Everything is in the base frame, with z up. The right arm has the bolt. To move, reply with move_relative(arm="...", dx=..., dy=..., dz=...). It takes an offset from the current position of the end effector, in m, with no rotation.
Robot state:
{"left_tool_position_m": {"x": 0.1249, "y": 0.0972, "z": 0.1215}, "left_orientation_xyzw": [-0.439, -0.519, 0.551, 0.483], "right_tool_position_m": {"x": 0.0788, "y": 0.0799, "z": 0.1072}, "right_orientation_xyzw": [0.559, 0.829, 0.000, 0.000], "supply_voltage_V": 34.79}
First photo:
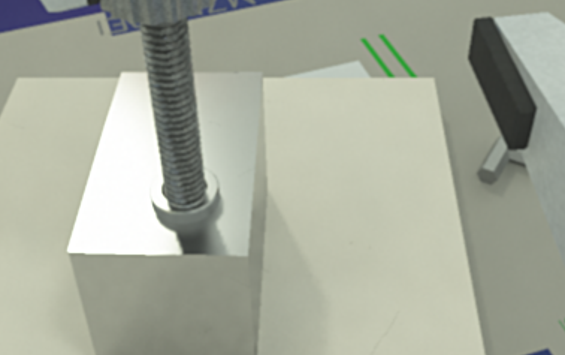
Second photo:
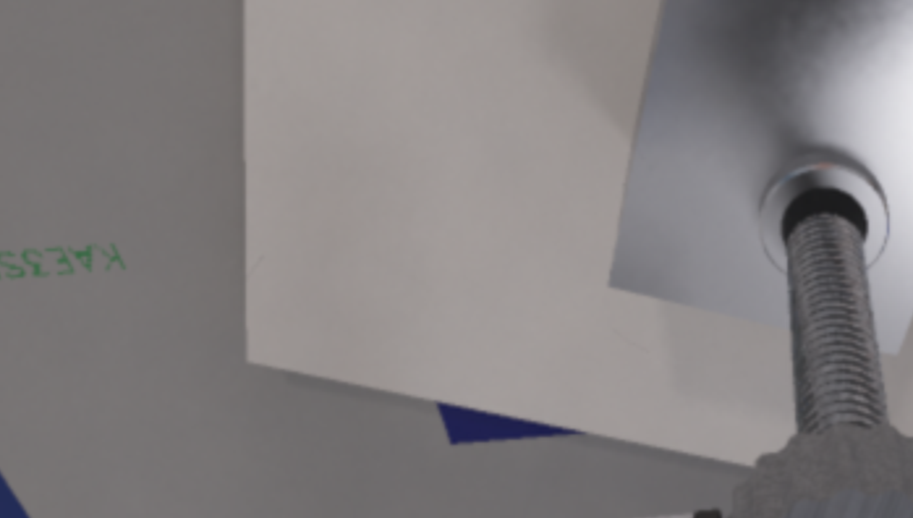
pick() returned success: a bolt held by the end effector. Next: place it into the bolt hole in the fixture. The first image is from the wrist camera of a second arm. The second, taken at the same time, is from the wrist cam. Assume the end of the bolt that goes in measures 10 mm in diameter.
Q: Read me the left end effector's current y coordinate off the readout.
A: 0.0972 m
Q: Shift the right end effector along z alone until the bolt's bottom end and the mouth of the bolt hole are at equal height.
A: move_relative(arm="right", dx=0.0000, dy=0.0000, dz=-0.0001)
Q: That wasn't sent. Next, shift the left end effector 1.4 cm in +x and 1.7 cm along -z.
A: move_relative(arm="left", dx=0.0140, dy=0.0000, dz=-0.0170)
